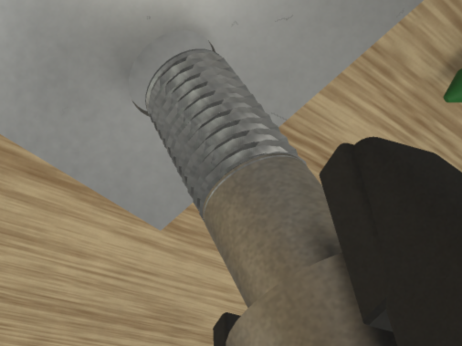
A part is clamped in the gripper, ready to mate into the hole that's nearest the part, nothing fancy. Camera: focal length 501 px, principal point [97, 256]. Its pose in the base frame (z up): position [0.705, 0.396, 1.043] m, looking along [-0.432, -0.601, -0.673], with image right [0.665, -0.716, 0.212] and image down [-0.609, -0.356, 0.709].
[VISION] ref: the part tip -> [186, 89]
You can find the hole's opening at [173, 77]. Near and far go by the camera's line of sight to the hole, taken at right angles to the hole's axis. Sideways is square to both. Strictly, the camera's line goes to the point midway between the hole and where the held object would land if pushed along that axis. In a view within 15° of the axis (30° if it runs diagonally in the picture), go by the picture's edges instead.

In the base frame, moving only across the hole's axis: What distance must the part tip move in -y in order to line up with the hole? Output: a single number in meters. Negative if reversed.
-0.0011
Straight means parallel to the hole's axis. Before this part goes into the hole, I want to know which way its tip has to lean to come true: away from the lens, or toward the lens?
Away from the lens
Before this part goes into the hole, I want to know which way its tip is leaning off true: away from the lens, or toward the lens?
Toward the lens
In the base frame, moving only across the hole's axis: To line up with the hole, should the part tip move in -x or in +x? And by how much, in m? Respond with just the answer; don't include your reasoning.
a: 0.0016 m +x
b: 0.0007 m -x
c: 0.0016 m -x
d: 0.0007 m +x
b
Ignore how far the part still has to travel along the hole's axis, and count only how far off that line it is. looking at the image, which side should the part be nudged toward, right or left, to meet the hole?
left
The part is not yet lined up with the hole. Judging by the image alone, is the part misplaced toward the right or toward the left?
Toward the right
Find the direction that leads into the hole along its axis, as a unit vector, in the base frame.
[0.00, 0.00, -1.00]
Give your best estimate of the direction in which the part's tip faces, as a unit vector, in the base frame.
[0.03, 0.06, -1.00]
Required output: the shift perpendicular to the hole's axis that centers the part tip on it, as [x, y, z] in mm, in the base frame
[-0.7, 1.1, 0.0]
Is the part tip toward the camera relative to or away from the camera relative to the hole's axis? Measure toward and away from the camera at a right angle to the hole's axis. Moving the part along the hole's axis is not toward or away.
Away
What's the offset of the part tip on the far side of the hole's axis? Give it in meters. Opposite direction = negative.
0.0009
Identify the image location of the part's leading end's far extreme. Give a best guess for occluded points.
[204, 115]
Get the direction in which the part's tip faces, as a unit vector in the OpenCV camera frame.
[-0.23, -0.75, 0.62]
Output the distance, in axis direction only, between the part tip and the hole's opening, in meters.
0.0055
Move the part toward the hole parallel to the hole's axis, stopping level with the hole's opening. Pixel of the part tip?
[178, 78]
